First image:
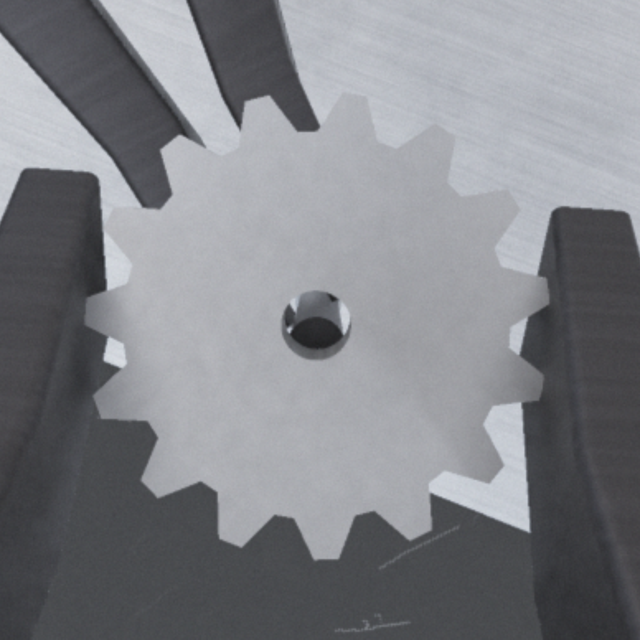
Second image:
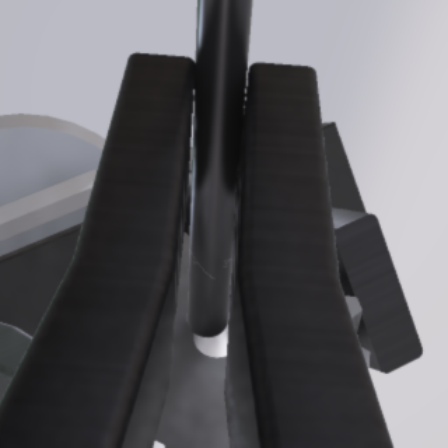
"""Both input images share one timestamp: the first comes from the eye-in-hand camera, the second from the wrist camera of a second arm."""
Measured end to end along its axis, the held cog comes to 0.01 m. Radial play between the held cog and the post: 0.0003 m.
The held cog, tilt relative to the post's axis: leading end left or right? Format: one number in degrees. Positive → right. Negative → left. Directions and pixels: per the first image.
+0.3

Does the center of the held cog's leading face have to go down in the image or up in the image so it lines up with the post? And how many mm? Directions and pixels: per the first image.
Down, 3 mm

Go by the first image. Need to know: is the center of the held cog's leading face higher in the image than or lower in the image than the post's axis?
Higher
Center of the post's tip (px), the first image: (316, 345)
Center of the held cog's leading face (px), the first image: (317, 316)
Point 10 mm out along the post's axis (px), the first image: (315, 356)
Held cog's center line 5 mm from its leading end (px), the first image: (316, 321)
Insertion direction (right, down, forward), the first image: [0.01, -0.01, 1.00]
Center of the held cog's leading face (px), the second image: (216, 337)
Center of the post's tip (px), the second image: (207, 319)
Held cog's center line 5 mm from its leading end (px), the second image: (214, 357)
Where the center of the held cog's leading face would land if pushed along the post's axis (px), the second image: (216, 336)
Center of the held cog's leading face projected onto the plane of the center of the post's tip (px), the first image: (317, 316)
